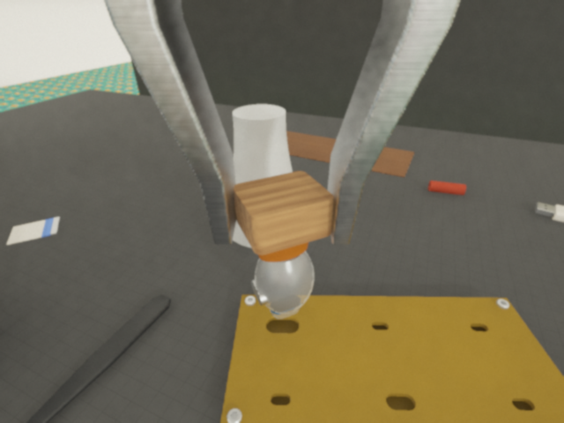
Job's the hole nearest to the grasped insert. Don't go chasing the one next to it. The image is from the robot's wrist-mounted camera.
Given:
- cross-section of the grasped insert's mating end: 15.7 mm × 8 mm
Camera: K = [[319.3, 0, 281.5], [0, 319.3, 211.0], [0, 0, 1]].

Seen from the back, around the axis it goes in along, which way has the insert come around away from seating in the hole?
Counterclockwise

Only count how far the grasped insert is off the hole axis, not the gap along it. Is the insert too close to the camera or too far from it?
Too close

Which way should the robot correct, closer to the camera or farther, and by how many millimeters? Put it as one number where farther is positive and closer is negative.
+1.2 mm

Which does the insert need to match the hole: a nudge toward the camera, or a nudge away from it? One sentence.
It needs a nudge away from the camera.

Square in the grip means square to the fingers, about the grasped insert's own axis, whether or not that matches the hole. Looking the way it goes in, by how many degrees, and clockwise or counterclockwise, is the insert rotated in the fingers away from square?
It's rotated 23.2° counterclockwise away from square.

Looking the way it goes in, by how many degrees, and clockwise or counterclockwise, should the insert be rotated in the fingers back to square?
It should be rotated 23.2° clockwise back to square.

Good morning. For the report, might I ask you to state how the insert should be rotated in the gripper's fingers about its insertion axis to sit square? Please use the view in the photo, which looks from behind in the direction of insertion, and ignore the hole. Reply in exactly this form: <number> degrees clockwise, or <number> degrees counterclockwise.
23.2 degrees clockwise

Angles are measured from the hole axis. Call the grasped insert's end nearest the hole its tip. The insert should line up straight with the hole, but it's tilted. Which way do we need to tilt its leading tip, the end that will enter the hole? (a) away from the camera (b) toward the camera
a

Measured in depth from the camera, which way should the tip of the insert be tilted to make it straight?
Away from the camera

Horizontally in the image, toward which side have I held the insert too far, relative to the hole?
The right.
